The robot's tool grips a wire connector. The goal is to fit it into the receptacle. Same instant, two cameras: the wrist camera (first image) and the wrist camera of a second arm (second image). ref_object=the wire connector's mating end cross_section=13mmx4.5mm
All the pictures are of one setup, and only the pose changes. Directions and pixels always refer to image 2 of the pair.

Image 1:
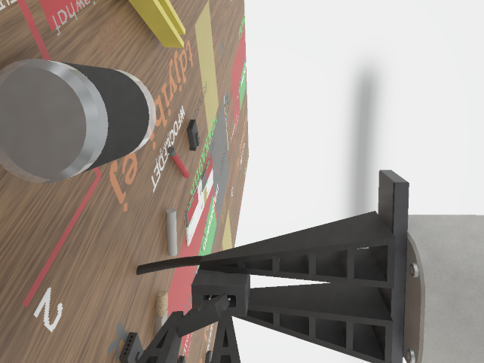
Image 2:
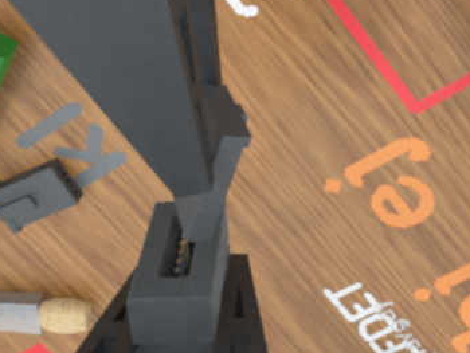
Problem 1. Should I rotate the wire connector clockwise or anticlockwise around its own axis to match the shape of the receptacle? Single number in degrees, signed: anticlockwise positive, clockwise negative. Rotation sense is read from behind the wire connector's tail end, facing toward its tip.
-23
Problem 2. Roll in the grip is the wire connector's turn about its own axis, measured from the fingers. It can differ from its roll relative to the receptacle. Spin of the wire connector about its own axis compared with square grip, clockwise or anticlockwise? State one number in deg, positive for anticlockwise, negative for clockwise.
22
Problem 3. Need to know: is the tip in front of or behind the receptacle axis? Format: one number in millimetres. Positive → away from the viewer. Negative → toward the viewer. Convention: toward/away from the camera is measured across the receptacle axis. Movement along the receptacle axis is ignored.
1.0
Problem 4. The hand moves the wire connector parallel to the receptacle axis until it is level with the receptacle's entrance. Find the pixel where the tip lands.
x=192, y=237
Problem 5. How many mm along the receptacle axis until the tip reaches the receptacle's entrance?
5.4 mm

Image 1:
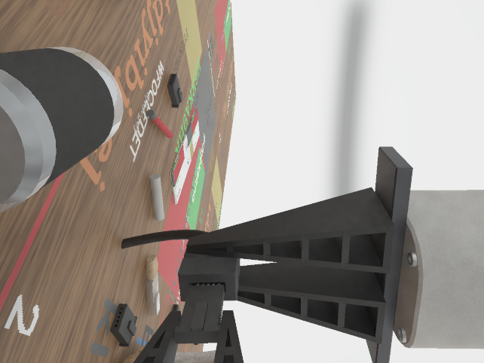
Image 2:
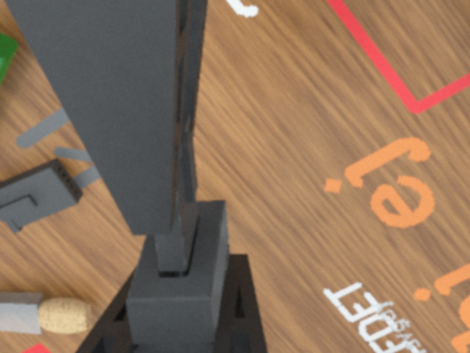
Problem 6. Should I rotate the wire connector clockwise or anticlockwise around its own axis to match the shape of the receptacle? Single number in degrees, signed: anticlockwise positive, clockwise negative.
0
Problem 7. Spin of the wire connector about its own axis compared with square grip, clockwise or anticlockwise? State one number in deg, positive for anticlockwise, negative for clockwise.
0
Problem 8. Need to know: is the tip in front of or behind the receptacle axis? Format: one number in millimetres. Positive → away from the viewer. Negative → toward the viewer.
0.0
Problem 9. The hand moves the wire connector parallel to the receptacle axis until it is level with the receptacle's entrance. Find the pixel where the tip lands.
x=180, y=244
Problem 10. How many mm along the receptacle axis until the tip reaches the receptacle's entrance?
0.7 mm

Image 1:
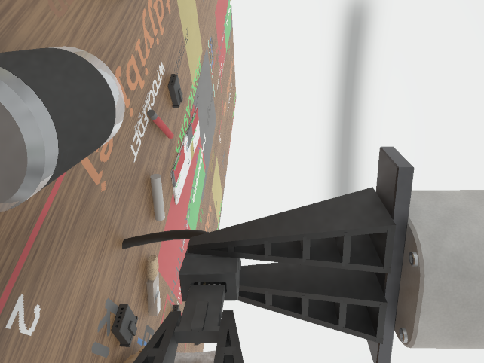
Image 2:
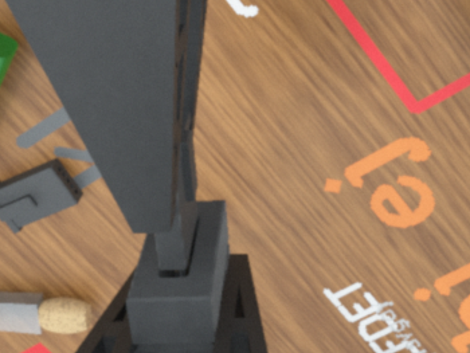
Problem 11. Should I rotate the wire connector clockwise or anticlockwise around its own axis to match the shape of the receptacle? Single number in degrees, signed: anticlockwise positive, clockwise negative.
0
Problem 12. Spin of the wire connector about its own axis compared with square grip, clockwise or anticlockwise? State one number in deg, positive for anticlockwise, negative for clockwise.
0
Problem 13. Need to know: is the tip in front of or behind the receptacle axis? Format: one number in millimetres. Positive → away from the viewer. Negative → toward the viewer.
0.3
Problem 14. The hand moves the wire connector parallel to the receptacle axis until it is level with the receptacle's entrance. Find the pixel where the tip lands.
x=180, y=243
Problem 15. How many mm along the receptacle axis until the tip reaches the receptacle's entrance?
0.7 mm

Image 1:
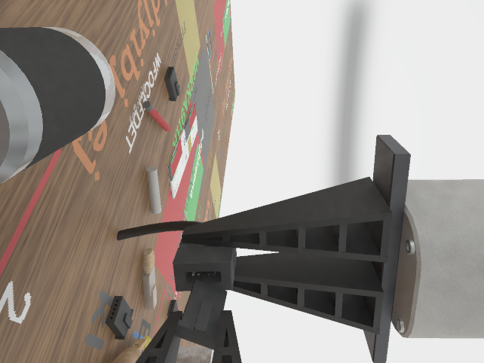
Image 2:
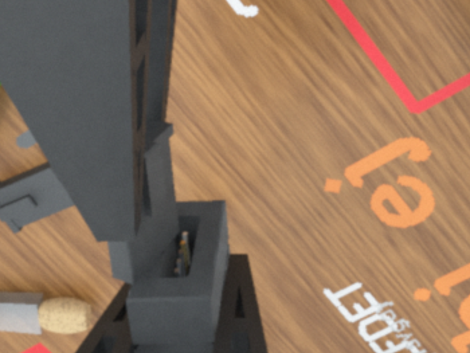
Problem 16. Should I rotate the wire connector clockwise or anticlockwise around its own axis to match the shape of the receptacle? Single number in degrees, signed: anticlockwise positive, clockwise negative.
24
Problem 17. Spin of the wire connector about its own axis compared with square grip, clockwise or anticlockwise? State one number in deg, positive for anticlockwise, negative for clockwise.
-24
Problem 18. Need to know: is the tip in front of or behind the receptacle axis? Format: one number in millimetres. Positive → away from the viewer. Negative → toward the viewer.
-0.8
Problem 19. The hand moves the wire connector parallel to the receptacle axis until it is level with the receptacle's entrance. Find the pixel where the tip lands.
x=147, y=256
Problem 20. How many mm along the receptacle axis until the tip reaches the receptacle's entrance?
0.5 mm

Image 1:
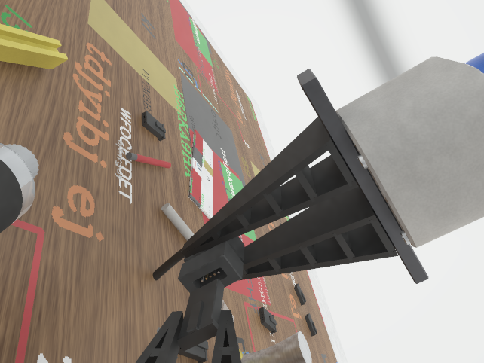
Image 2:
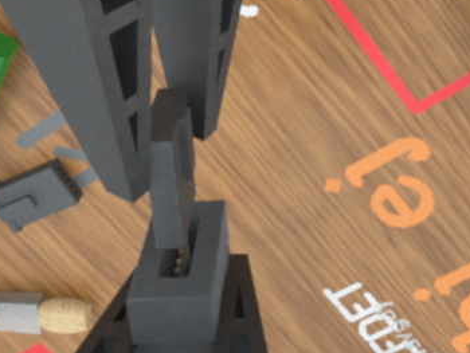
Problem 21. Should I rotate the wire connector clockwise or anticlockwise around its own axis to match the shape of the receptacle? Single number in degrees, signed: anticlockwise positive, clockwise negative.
0
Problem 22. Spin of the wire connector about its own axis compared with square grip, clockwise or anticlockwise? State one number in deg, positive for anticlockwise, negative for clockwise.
30
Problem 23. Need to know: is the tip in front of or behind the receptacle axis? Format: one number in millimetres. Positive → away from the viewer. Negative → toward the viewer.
0.3
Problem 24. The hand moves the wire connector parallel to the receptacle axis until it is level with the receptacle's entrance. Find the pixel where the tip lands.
x=180, y=243
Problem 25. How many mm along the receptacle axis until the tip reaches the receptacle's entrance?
5.2 mm
